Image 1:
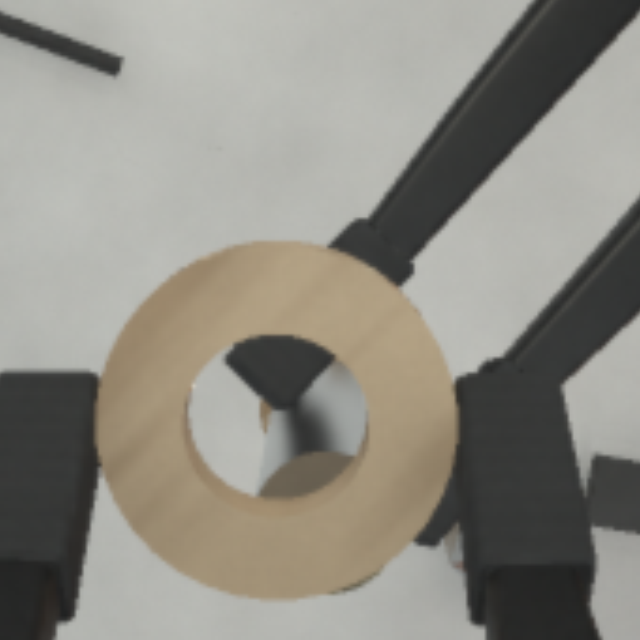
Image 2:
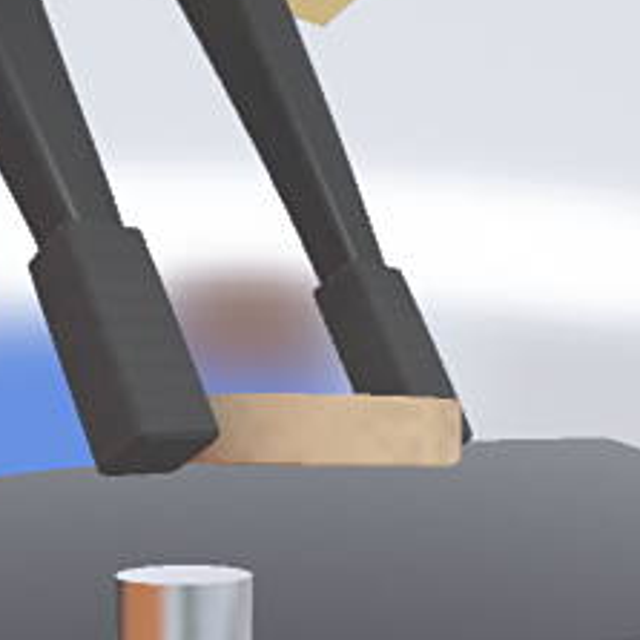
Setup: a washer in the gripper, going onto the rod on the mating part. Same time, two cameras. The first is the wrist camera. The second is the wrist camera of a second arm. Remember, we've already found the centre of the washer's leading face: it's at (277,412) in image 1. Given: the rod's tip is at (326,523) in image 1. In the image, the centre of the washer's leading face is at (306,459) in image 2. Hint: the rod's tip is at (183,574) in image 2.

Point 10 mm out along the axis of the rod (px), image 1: (326,553)
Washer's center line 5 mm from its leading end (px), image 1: (276,424)
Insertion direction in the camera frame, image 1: [0.00, -0.10, 0.99]
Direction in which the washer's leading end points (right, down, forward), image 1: [0.00, -0.10, 0.99]
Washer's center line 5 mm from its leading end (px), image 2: (307,407)
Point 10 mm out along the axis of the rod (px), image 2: (183,477)
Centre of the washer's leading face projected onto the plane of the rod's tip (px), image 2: (305,583)
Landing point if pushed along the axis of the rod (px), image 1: (281,388)

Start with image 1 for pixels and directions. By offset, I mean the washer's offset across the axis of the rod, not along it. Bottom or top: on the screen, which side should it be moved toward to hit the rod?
bottom

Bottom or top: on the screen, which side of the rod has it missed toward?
top

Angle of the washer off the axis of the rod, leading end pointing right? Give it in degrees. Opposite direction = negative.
-0.2

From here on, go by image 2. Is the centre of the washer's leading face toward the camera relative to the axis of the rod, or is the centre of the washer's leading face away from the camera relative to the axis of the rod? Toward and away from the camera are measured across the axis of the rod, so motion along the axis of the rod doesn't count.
Toward
